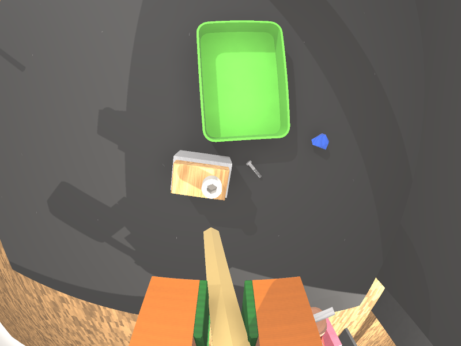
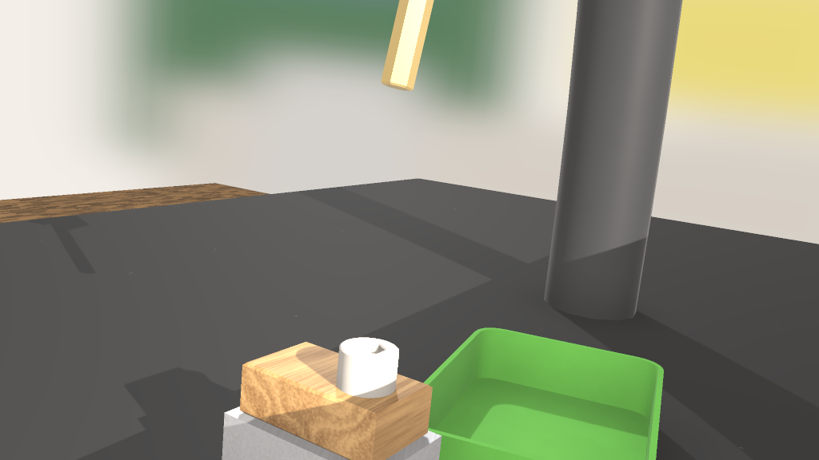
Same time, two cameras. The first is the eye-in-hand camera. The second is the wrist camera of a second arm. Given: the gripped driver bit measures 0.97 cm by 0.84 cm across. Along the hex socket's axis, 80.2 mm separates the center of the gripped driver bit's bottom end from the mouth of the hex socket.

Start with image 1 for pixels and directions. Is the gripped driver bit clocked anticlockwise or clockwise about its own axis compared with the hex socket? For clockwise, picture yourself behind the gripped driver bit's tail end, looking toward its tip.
anticlockwise
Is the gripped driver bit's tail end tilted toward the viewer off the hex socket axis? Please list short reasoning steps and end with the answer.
If it were straight, the gripped driver bit would be seen about 32° from end-on
It's seen about 22° from end-on
Its tail end leans 32 - 22 = 10° toward the viewer, so its tip points away from the viewer
=> yes
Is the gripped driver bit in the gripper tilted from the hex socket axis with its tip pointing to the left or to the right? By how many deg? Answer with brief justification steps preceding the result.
Tip at (211, 235)
50 mm back along its center line: (219, 289)
If it were straight, that would be at (210, 305)
The difference has a component of 9.3 px to the right
At about 2.89 px/mm, that's 9.3 / 2.89 = 3.2 mm
Its tail end leans asin(3.2 / 50) = 4° that way, so its tip points to the left
=> left, 4 degrees
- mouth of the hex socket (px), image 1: (211, 189)
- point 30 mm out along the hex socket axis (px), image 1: (211, 201)
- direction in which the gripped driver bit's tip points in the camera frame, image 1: [-0.13, -0.09, 0.99]
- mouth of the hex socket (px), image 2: (369, 347)
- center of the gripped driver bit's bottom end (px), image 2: (396, 87)
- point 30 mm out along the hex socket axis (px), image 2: (378, 254)
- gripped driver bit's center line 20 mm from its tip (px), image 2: (412, 19)
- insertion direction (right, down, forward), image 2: [-0.10, 0.98, 0.19]
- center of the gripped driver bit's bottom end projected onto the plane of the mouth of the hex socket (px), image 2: (372, 347)
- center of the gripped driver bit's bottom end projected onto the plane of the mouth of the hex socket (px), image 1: (212, 188)
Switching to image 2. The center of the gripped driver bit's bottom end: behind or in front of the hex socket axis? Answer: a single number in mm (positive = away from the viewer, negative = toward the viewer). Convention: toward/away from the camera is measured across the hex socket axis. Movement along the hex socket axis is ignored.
0.1
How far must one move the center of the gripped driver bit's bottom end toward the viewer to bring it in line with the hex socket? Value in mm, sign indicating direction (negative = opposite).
0.1
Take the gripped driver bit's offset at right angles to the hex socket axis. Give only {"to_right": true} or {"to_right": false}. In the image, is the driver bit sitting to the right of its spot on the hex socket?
{"to_right": true}
